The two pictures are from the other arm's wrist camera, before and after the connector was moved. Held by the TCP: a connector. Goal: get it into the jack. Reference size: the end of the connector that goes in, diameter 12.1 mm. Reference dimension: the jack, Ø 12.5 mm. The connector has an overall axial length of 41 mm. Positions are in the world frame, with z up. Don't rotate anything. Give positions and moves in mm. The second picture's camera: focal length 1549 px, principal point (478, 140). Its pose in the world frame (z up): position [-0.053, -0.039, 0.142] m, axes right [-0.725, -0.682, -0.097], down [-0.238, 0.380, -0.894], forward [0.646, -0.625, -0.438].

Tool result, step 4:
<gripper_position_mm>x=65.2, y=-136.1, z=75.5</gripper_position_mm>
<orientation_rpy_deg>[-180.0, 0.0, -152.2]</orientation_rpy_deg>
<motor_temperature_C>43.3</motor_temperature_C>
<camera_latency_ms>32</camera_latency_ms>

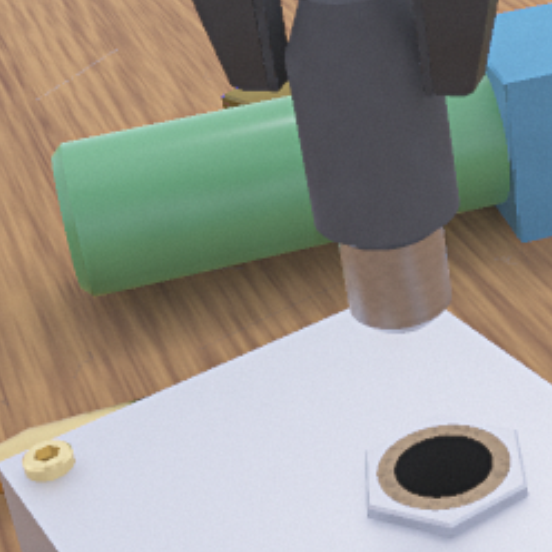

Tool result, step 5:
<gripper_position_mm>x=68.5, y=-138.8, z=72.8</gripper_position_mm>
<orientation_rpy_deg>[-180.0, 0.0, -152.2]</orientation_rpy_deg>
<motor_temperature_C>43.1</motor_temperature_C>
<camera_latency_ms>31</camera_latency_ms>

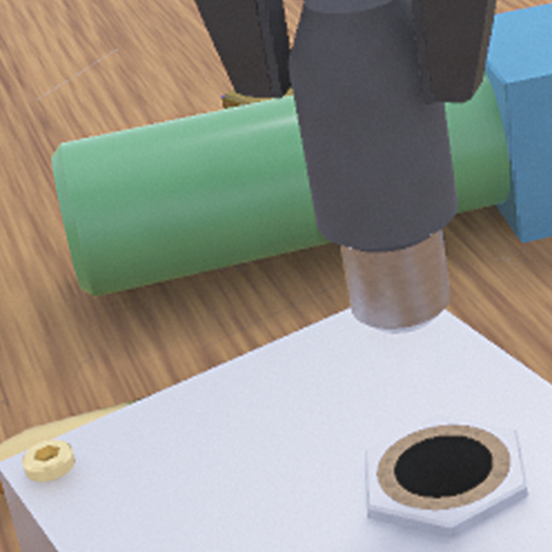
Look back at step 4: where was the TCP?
x=65.2, y=-136.1, z=75.5

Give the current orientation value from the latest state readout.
[-180.0, 0.0, -152.2]

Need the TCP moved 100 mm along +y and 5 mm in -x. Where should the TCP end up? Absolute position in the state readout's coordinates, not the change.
x=63.5, y=-38.8, z=72.8
